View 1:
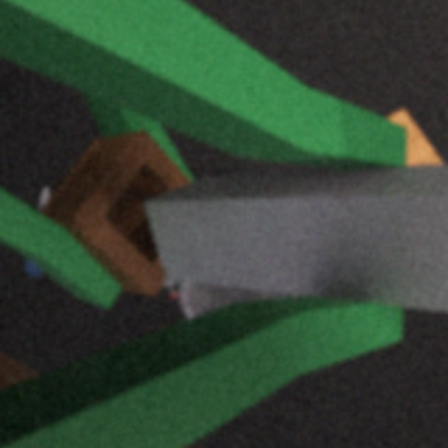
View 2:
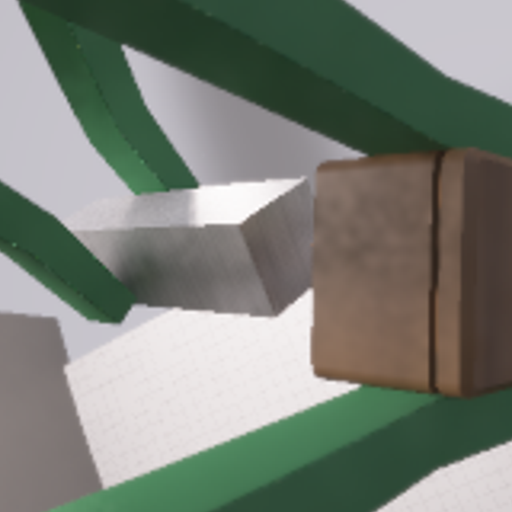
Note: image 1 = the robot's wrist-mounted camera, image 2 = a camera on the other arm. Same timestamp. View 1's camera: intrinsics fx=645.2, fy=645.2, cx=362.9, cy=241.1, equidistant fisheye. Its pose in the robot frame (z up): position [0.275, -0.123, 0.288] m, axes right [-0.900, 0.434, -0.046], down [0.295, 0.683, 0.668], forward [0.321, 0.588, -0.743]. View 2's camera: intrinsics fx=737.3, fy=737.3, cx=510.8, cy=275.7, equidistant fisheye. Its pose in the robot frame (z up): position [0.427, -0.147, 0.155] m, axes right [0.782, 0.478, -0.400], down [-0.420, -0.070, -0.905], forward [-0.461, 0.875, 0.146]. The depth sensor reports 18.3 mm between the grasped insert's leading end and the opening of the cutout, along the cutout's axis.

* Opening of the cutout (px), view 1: (148, 213)
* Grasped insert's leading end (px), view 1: (186, 226)
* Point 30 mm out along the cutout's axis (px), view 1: (230, 213)
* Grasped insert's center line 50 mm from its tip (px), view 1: (379, 231)
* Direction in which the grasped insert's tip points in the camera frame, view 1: [-0.79, -0.03, 0.62]
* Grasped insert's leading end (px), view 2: (291, 246)
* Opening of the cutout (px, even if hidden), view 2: (379, 271)
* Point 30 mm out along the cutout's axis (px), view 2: (243, 268)
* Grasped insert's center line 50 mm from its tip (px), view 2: (127, 247)
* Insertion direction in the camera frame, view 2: [0.88, 0.02, -0.48]
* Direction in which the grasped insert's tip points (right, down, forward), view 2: [0.88, 0.02, -0.48]
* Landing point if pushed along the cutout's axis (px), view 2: (379, 246)
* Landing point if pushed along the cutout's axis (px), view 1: (139, 225)
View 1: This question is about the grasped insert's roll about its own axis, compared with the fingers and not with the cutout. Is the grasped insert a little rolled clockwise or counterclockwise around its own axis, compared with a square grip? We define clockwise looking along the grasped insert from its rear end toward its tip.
Counterclockwise
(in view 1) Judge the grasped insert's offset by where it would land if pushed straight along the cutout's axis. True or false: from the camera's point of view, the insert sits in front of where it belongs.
True
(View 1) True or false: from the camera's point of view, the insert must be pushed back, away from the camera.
True
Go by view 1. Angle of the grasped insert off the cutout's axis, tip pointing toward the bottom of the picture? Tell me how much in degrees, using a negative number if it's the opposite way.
0
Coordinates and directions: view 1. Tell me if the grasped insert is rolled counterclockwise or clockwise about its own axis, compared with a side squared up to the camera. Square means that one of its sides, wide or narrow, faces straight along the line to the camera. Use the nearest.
Counterclockwise
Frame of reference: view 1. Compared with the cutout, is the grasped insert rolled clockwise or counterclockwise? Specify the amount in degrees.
Clockwise, 30°
